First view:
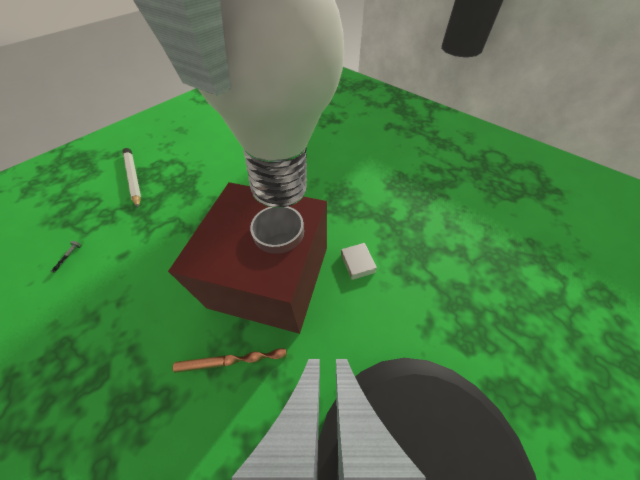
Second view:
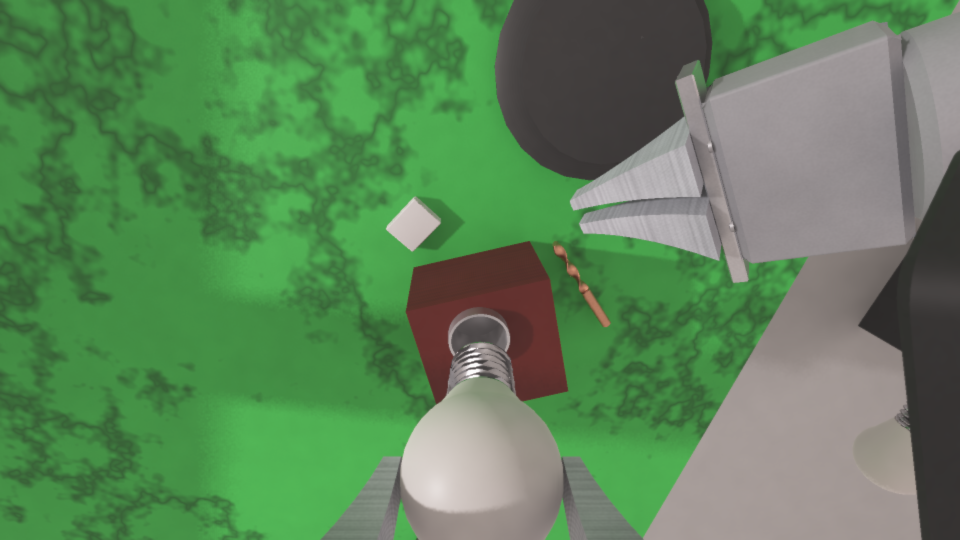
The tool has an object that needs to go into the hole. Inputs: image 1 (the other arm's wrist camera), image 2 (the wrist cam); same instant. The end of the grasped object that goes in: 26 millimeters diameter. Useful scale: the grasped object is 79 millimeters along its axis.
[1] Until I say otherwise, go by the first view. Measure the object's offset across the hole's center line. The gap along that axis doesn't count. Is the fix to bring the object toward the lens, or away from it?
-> Away from the lens, 3 mm.

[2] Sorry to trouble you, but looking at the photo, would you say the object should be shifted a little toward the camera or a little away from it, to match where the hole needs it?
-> away

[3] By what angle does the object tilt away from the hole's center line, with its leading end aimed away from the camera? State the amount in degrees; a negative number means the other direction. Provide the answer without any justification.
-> -1

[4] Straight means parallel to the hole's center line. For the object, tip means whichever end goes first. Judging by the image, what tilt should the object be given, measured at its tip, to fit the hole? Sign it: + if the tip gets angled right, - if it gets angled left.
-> 5°

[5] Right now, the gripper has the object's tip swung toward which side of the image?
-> Left

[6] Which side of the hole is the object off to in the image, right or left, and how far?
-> Right, 5 mm

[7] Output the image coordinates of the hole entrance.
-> (277, 224)

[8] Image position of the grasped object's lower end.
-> (279, 189)

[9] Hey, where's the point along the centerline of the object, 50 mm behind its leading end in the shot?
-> (268, 71)

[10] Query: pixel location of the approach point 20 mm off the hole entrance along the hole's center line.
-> (270, 200)

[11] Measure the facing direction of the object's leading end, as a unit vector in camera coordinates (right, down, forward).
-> [-0.08, 0.60, 0.80]

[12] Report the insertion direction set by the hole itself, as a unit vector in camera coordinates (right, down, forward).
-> [0.00, 0.57, 0.82]

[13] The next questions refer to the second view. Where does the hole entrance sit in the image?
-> (479, 341)

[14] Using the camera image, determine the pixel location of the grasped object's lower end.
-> (481, 367)

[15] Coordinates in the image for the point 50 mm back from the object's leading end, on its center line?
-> (481, 459)

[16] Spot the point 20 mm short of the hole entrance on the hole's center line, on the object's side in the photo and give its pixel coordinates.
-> (482, 366)

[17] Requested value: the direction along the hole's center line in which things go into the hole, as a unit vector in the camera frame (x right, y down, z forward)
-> [-0.07, -0.40, 0.92]

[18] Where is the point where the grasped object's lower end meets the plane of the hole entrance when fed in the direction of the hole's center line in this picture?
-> (476, 331)

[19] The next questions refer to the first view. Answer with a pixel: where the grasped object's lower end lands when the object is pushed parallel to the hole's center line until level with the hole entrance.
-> (286, 226)

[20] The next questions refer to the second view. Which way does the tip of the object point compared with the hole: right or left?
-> Right

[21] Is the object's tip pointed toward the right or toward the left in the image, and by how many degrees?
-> Toward the right, 4°
